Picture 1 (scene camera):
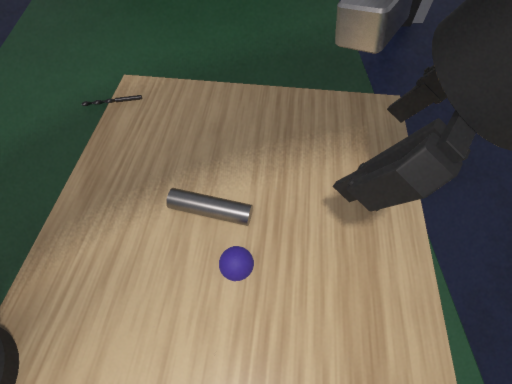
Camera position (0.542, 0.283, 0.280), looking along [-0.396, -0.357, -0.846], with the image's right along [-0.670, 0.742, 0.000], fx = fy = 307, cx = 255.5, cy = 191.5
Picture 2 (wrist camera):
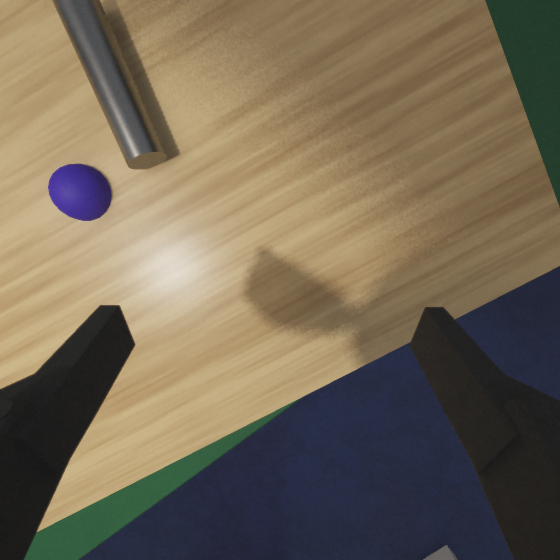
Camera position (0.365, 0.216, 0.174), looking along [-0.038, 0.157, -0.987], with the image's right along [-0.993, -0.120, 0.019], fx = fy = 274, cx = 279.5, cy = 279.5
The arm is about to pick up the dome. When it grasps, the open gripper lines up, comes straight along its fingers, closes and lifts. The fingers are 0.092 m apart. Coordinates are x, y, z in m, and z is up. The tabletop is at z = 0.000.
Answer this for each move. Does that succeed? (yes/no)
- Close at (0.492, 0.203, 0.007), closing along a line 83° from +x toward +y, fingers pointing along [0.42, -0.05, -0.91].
yes
